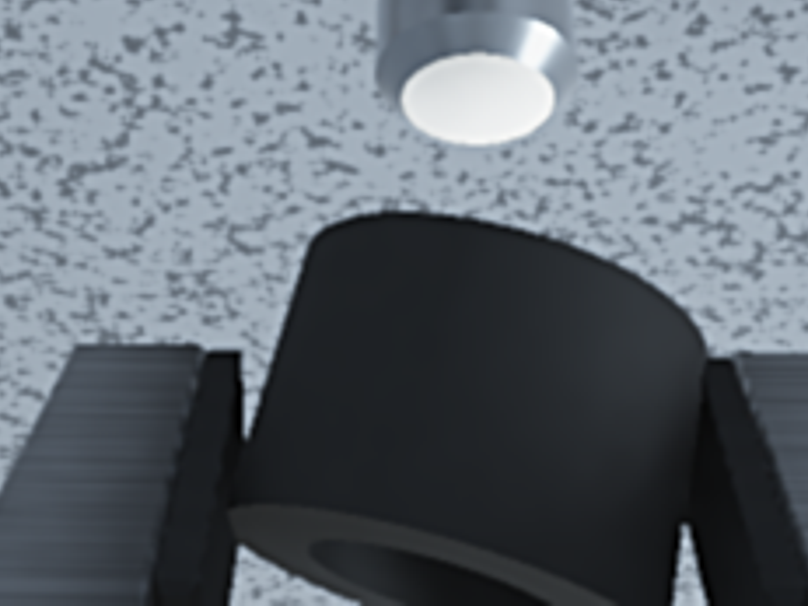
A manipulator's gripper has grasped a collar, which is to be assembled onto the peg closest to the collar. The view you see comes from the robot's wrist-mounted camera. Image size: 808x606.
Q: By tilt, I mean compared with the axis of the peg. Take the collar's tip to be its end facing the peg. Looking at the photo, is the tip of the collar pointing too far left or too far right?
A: It's pointing too far right.
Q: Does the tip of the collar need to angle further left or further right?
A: Further left
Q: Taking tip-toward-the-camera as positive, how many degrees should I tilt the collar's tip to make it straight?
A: -8 degrees
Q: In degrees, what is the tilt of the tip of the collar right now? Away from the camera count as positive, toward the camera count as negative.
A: -8°
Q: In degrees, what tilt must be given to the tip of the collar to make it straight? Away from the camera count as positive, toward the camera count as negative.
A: +8°
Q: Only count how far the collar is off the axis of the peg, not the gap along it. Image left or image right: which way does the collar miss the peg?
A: Image right
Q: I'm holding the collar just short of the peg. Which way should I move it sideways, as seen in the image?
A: Left.
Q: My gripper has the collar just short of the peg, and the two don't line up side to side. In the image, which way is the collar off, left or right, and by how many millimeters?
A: Right, 1 mm
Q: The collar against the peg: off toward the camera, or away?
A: away
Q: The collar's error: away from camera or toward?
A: Away from the camera.
